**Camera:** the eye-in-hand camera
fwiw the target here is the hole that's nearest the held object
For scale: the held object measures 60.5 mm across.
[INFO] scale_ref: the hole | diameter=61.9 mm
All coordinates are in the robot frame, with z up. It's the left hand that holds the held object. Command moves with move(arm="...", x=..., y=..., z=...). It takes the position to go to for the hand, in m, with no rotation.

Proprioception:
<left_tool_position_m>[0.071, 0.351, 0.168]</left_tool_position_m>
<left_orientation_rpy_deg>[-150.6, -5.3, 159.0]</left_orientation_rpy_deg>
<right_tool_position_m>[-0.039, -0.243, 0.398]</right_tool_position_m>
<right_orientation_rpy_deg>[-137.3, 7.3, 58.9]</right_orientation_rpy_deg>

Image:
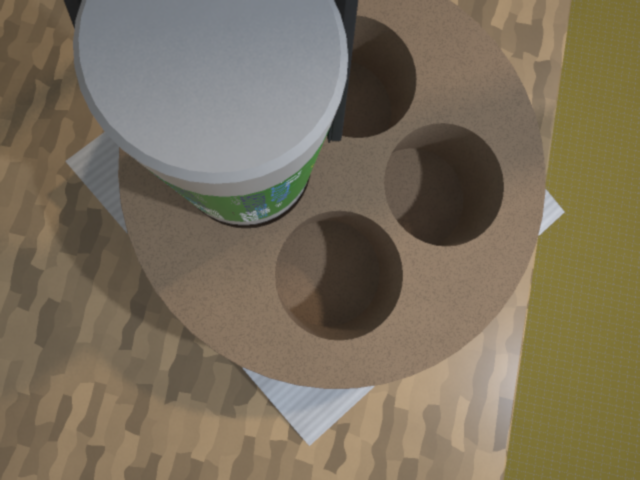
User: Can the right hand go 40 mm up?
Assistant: move(arm="right", x=-0.039, y=-0.243, z=0.438)
